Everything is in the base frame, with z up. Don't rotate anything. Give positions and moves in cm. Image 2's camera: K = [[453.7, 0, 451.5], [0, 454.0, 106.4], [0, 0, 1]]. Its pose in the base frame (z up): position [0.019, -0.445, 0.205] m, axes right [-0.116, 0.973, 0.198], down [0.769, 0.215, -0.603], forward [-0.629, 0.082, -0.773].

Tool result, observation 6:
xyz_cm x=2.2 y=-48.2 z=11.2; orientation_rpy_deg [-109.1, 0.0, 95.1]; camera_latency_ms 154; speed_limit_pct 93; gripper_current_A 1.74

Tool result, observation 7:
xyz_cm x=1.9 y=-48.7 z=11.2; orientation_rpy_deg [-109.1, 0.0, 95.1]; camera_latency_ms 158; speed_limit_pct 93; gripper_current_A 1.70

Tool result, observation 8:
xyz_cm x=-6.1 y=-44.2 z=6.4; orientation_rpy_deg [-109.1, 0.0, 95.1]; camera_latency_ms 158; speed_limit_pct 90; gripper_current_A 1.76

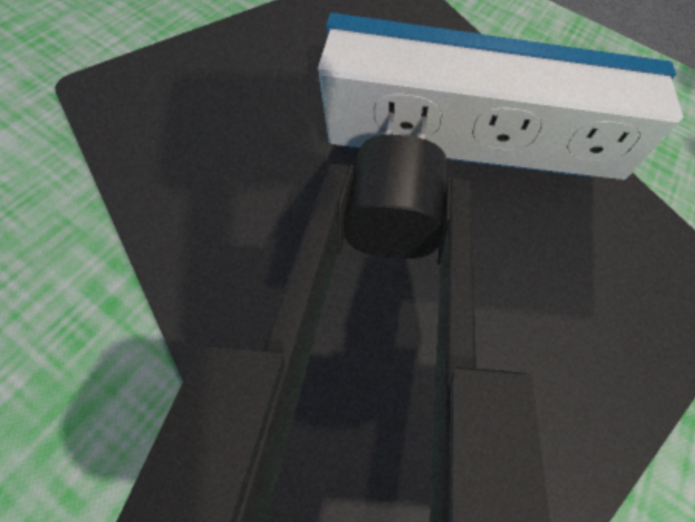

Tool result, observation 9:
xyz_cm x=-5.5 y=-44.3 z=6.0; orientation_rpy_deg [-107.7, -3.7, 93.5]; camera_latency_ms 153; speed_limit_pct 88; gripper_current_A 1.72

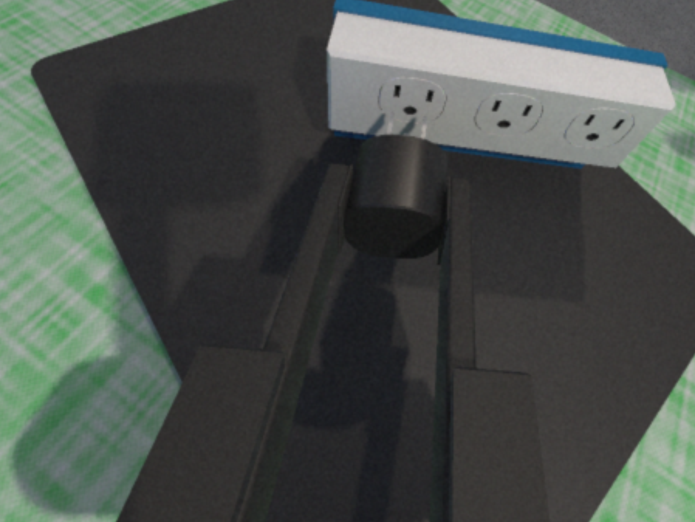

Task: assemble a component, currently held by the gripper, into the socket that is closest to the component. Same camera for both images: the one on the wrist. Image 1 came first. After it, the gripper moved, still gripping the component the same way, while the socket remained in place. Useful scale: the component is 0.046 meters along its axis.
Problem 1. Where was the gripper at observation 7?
x=1.9 y=-48.7 z=11.2
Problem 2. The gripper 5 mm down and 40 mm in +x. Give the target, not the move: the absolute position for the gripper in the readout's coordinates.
x=-1.5 y=-44.3 z=5.5
